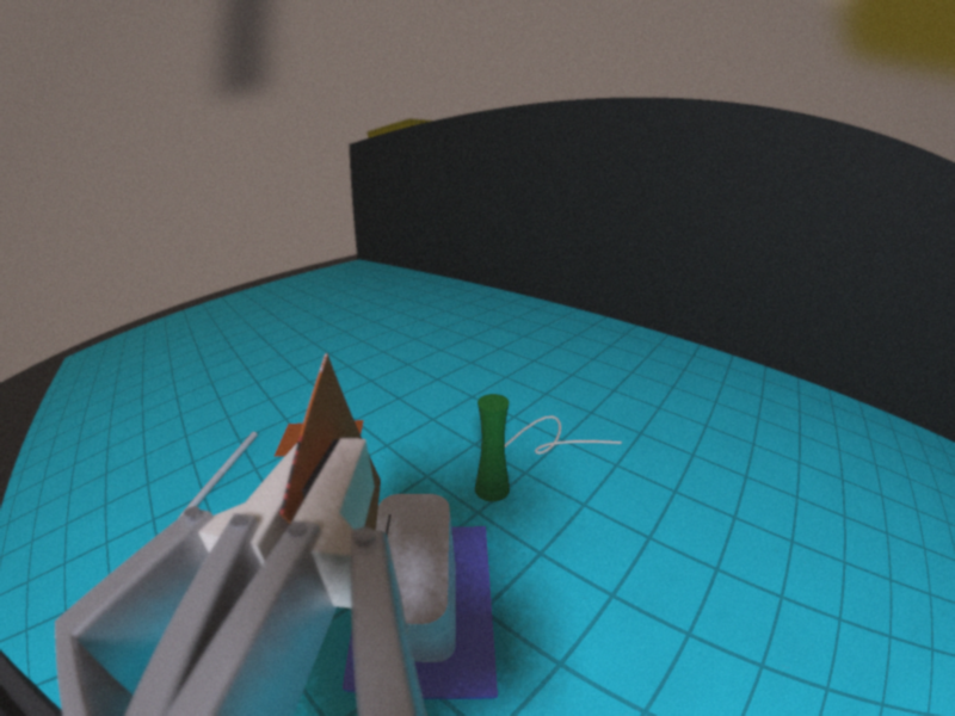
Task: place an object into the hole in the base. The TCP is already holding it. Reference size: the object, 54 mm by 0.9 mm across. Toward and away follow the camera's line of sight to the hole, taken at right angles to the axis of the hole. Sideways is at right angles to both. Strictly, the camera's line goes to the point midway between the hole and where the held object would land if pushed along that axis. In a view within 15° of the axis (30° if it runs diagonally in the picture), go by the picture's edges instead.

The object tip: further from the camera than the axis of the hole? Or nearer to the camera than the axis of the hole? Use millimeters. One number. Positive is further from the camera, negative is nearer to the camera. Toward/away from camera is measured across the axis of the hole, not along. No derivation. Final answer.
0.0
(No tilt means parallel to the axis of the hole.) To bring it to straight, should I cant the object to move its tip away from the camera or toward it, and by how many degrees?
Tip toward the camera, 17°
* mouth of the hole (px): (383, 555)
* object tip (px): (375, 531)
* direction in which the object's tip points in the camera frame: [0.00, 0.71, 0.70]
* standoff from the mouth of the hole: 20.0 mm
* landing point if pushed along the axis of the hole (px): (383, 555)
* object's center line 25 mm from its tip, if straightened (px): (363, 495)
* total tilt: 18°
